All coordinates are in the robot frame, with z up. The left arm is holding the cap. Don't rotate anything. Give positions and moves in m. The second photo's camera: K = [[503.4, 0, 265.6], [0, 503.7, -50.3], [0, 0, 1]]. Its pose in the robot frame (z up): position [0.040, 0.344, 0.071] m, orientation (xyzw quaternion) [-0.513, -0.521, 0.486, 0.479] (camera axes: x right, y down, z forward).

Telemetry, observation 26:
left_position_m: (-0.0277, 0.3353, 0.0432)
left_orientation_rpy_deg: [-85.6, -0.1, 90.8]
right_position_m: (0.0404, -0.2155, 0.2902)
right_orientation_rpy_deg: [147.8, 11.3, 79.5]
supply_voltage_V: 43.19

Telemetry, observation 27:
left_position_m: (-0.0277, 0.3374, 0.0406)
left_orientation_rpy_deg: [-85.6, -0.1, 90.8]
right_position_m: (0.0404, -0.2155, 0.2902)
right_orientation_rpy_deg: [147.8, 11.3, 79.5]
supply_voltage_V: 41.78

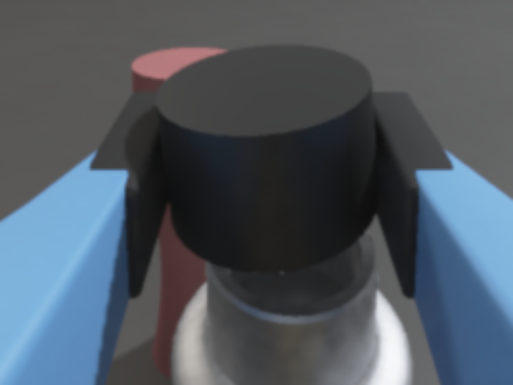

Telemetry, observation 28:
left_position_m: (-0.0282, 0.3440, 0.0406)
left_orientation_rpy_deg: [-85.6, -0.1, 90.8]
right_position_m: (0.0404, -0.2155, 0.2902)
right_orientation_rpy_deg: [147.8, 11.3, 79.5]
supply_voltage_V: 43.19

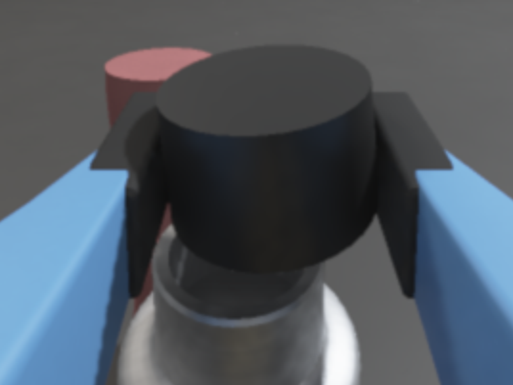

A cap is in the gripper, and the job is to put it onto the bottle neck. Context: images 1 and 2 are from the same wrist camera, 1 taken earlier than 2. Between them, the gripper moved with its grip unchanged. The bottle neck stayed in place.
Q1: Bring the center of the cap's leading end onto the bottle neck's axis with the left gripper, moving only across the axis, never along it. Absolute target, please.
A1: (-0.0282, 0.3396, 0.0406)
